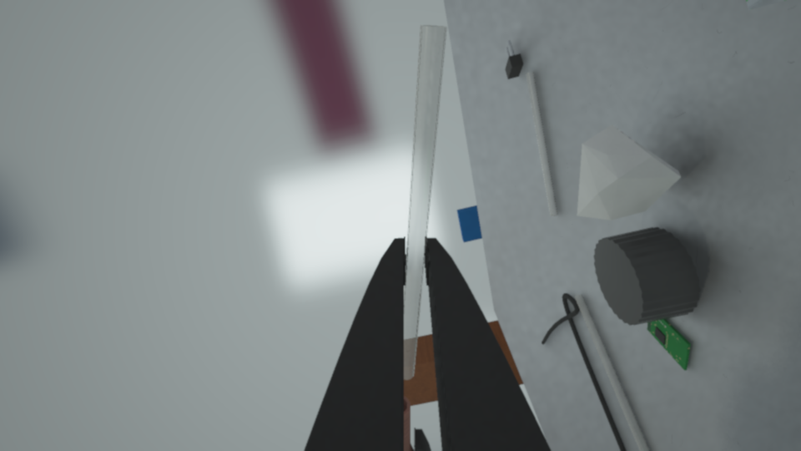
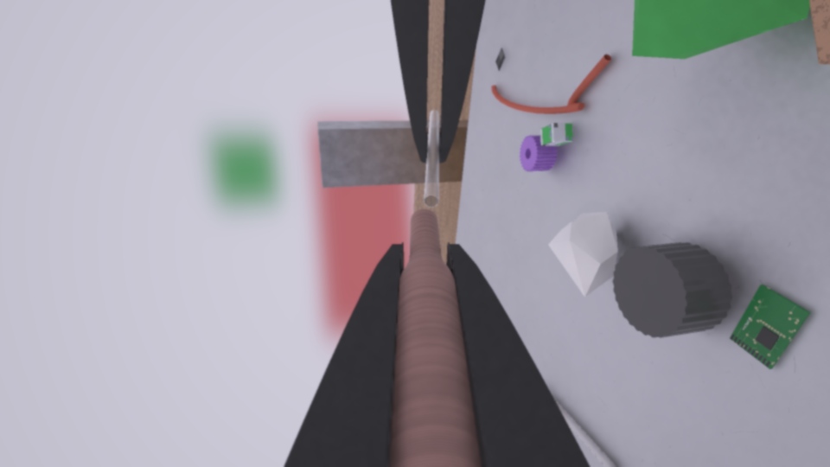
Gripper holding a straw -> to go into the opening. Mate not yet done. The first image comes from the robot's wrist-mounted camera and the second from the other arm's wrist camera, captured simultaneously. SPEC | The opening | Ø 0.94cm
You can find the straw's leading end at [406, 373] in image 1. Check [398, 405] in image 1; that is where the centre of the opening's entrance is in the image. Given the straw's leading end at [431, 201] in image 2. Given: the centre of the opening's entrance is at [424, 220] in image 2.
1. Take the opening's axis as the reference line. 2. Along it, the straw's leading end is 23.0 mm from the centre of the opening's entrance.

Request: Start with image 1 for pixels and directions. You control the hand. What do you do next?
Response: Tilt the straw's back end 3 degrees left and 3 degrees away from the camera, pivoting on its tip. Shift the straw 4.2 mm left and 0.9 mm towards the camera. Then slide it straight in.
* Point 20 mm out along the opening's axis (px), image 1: [398, 378]
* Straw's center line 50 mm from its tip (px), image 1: [412, 297]
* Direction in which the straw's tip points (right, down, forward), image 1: [-0.04, 0.86, 0.52]
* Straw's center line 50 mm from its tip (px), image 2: [432, 162]
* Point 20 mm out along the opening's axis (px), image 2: [423, 202]
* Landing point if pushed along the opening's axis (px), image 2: [433, 222]
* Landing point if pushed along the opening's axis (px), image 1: [406, 403]
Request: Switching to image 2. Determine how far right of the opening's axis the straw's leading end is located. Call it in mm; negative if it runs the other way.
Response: 4.1
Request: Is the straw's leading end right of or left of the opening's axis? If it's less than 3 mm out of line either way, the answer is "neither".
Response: Right
